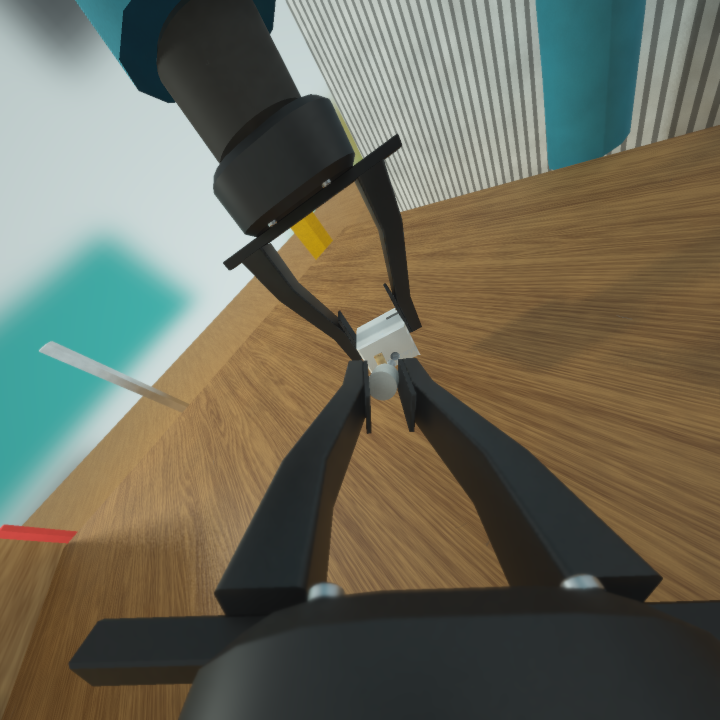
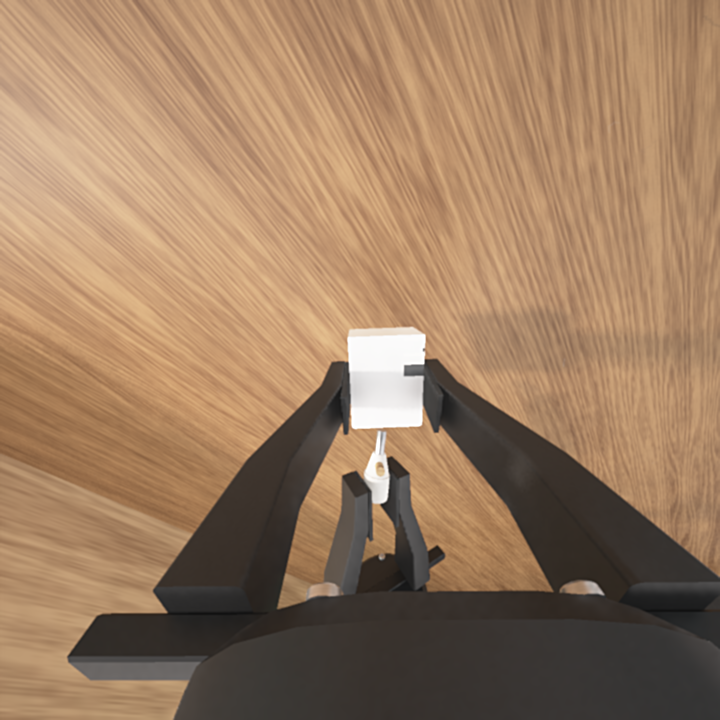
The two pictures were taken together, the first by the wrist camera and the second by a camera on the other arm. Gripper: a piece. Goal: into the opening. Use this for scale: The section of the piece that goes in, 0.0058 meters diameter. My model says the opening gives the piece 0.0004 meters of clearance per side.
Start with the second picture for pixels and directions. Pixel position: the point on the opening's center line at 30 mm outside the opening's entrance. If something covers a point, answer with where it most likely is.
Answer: (387,454)
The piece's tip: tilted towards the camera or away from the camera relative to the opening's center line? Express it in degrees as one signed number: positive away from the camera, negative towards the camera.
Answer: 15
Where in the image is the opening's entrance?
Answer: (387,412)
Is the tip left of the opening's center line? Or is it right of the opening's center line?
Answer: left
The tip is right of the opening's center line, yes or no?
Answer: no
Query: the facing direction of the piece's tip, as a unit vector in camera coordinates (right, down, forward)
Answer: [0.11, -0.99, -0.02]
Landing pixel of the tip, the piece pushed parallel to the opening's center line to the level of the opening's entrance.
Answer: (381,413)
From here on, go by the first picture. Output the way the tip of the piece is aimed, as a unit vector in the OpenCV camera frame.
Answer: [0.24, -0.26, 0.93]
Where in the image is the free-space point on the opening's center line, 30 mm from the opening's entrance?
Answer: (402,376)
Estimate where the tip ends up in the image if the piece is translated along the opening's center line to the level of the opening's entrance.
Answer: (389,357)
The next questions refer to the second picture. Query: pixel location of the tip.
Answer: (381,430)
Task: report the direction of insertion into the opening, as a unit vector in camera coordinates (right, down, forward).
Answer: [-0.03, -0.96, -0.27]
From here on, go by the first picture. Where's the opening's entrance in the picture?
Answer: (395,356)
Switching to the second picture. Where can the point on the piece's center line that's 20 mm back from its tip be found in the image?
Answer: (378,462)
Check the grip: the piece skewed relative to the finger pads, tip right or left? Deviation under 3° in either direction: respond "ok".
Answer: right
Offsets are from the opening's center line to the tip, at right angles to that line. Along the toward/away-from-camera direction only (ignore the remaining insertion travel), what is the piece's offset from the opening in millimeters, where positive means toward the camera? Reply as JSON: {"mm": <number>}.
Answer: {"mm": 1.7}
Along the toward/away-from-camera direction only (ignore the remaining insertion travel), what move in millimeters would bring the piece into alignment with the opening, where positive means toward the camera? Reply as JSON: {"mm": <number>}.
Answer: {"mm": -1.7}
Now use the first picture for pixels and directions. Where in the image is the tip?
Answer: (391,363)
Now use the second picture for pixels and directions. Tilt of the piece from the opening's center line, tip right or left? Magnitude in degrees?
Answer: 7° right
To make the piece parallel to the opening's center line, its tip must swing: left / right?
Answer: left
